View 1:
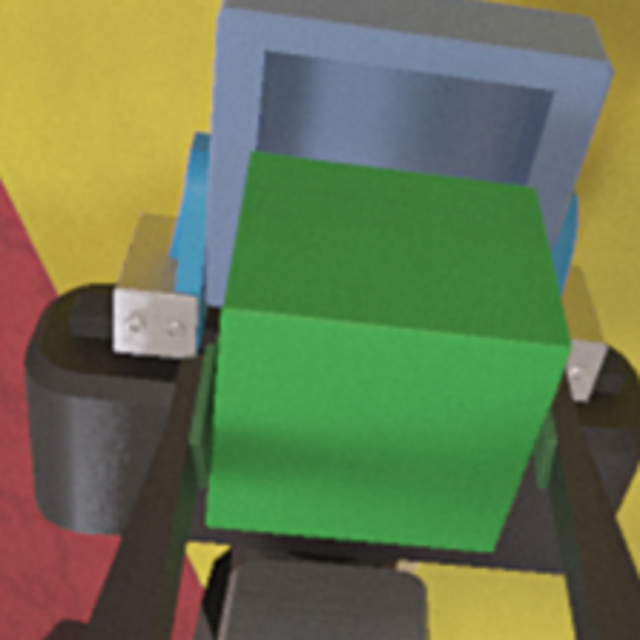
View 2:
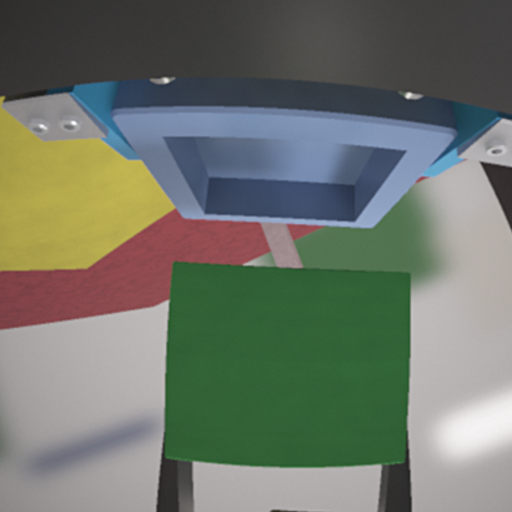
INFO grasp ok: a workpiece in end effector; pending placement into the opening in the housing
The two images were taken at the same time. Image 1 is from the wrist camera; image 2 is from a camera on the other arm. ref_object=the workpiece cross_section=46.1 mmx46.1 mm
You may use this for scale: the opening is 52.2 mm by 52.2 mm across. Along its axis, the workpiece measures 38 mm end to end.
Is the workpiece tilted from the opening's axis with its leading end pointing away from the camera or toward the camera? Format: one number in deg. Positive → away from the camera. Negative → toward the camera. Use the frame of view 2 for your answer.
0

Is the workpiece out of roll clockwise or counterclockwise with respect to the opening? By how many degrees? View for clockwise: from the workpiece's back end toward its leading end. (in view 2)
0°

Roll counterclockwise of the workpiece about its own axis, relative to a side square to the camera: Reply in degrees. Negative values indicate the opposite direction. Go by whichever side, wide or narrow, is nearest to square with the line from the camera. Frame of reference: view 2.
-2

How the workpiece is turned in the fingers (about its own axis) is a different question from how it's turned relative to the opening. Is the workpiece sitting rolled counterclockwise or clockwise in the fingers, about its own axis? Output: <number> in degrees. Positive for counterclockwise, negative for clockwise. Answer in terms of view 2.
-9

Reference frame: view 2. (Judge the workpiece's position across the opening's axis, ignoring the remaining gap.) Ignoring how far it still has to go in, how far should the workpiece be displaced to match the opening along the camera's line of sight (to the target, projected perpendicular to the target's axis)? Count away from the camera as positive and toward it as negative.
+1.2 mm

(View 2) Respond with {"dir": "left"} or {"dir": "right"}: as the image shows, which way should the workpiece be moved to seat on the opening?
{"dir": "left"}

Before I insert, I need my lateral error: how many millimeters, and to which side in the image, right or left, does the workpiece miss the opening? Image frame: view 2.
2.8 mm, right
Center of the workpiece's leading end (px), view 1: [373, 278]
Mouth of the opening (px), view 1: [388, 191]
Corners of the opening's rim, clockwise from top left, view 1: [264, 50], [555, 90], [489, 306], [244, 277]
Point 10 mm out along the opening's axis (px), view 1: [389, 221]
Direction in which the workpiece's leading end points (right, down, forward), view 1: [0.00, -0.64, 0.77]
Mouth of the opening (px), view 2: [281, 188]
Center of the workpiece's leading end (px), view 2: [288, 282]
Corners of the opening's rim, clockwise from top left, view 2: [162, 136], [407, 150], [355, 222], [204, 214]
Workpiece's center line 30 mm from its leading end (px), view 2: [283, 402]
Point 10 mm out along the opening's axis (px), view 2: [279, 223]
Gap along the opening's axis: 25.6 mm
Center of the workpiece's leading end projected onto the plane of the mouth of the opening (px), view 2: [292, 187]
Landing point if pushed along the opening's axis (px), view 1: [373, 194]
